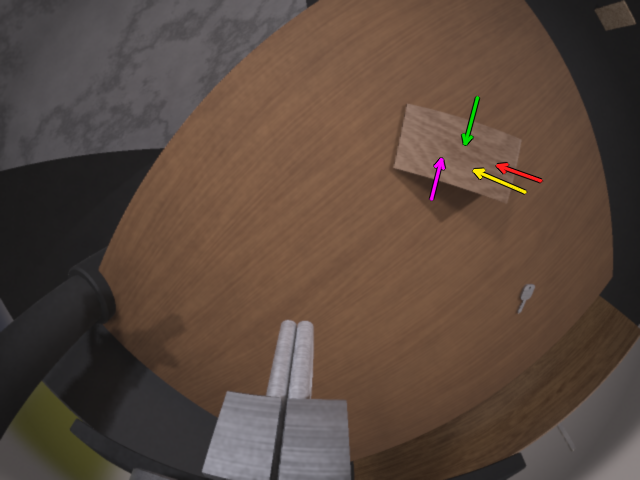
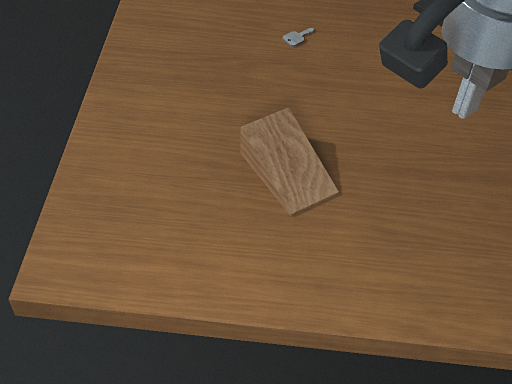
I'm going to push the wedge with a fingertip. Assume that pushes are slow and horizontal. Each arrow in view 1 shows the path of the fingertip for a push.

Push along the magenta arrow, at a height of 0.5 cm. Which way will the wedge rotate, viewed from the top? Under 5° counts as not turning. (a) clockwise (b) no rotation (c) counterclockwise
a
